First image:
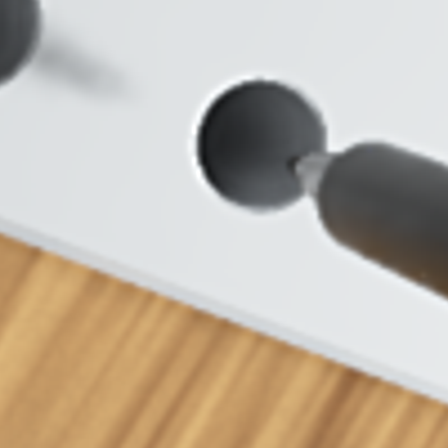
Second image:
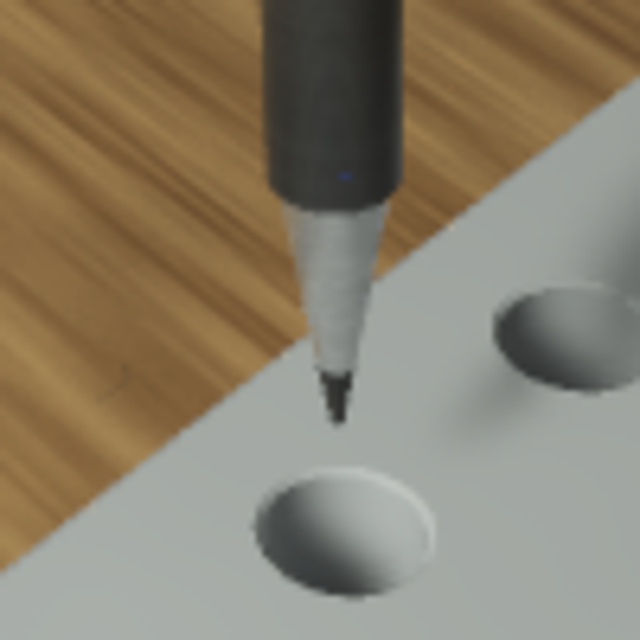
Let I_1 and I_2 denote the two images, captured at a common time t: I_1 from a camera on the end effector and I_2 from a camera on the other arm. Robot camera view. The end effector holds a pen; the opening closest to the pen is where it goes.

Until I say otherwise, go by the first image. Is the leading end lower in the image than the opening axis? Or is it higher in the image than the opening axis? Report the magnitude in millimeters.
1 mm lower

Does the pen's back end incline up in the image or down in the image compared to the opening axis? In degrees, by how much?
3.1° down

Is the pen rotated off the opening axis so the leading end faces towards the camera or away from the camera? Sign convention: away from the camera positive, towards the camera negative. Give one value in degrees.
0.0
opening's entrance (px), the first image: (260, 144)
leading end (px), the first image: (292, 163)
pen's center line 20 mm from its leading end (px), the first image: (358, 191)
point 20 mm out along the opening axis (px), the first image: (324, 158)
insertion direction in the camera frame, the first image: [-0.45, -0.06, 0.89]
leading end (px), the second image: (337, 421)
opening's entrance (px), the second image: (345, 530)
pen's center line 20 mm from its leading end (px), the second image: (334, 212)
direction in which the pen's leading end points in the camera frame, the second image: [0.08, 0.88, 0.47]
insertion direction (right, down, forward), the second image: [0.03, 0.86, 0.50]
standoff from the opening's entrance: 11 mm
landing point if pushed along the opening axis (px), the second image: (332, 525)
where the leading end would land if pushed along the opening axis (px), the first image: (258, 155)
